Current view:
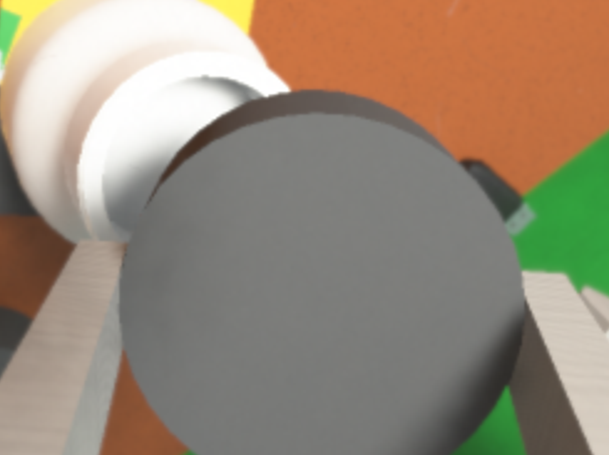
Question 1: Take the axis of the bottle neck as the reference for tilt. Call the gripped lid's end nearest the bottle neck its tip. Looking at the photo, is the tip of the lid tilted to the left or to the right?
To the right.
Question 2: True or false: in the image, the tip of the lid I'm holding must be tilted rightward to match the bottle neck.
False
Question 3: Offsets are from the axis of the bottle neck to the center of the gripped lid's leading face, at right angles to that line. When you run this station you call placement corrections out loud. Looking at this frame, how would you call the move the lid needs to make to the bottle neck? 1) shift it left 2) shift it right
1
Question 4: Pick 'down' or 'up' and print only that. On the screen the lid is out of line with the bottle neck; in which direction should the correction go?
up
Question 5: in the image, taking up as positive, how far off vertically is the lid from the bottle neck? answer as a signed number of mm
-3 mm
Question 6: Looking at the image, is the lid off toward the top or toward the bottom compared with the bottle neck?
It's off toward the bottom of the image.
